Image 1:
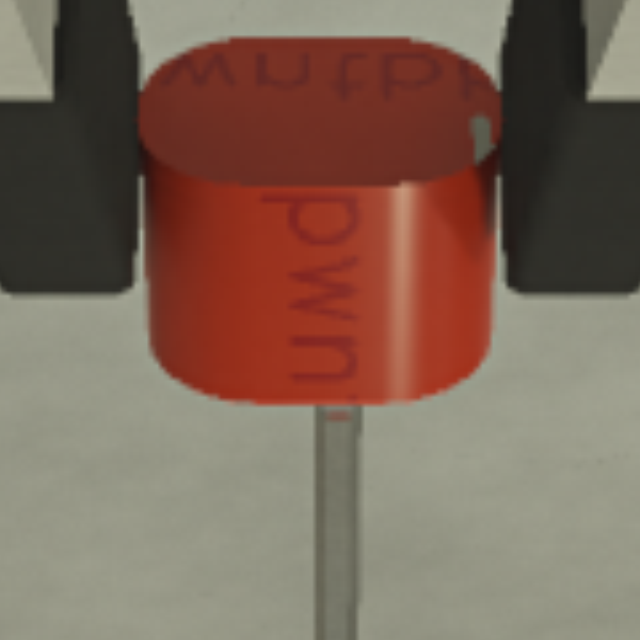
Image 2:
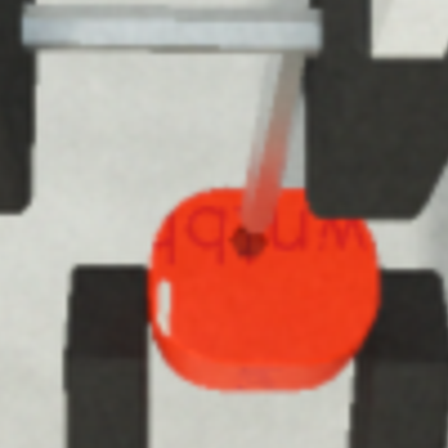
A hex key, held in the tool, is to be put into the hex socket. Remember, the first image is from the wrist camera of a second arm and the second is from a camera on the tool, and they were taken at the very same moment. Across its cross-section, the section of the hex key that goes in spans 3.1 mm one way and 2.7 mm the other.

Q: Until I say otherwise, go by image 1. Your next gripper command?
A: It's lined up and straight, so slide it straight in.
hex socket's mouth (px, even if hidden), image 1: (342, 293)
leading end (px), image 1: (338, 403)
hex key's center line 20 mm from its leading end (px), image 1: (336, 622)
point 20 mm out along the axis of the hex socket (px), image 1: (341, 527)
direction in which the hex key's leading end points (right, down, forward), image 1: [0.00, -0.84, -0.54]
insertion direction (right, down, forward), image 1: [0.00, -0.84, -0.54]
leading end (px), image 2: (256, 217)
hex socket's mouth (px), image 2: (249, 241)
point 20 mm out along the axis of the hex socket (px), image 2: (259, 186)
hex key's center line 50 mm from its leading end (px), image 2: (294, 31)
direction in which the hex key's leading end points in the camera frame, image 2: [-0.01, 0.31, 0.95]
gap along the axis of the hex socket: 9.0 mm
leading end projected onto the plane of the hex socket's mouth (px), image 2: (251, 241)
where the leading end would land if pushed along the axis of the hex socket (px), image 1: (338, 293)
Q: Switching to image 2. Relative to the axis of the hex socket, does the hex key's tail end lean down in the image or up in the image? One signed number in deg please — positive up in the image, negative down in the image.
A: 0.0
